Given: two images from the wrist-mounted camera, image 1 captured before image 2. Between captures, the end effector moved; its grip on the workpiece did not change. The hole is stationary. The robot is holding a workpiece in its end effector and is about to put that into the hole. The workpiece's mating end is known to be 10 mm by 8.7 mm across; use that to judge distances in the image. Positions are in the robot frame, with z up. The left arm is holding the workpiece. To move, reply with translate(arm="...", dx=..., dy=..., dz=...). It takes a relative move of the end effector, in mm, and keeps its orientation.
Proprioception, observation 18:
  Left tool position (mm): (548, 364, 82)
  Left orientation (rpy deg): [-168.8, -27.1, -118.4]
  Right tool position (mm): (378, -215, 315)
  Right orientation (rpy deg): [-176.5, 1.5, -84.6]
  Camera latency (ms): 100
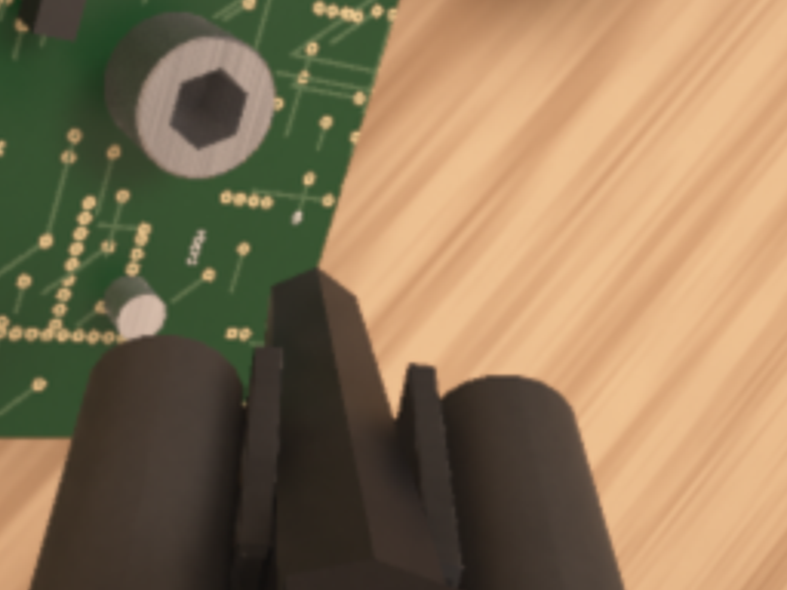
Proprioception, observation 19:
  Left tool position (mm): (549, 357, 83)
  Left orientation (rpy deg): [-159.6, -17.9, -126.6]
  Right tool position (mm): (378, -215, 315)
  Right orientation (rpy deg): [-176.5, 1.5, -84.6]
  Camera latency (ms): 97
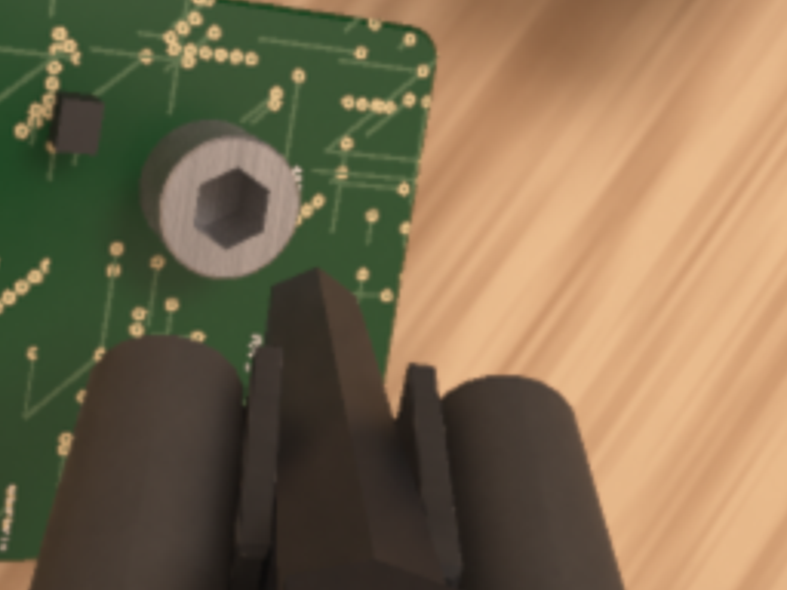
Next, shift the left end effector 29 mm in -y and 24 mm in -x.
translate(arm="left", dx=-24, dy=-29, dz=0)
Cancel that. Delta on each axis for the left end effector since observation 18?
(1, -7, 1)
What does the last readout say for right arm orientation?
[-176.5, 1.5, -84.6]
